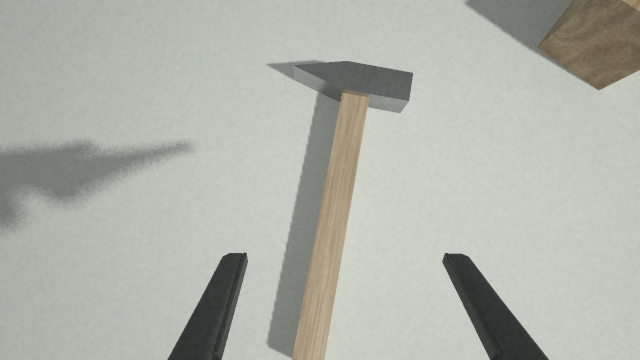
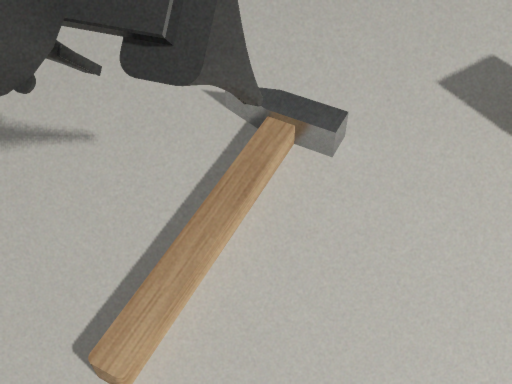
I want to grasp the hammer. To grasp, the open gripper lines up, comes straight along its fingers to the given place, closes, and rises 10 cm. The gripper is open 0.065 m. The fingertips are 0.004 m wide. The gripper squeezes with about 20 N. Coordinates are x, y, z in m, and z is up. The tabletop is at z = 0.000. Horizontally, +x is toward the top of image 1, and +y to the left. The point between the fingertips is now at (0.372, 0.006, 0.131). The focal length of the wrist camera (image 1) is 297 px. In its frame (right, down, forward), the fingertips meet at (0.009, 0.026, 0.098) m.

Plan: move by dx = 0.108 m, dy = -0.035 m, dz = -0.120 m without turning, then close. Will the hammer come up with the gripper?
Yes.

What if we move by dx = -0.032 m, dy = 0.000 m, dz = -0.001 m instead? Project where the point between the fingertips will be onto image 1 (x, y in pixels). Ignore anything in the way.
(346, 359)

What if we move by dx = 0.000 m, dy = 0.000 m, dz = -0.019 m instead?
(340, 252)

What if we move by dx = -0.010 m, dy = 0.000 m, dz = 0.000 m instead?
(346, 287)

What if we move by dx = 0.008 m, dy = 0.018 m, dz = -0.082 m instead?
(302, 232)

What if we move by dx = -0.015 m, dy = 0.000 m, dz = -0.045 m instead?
(336, 280)
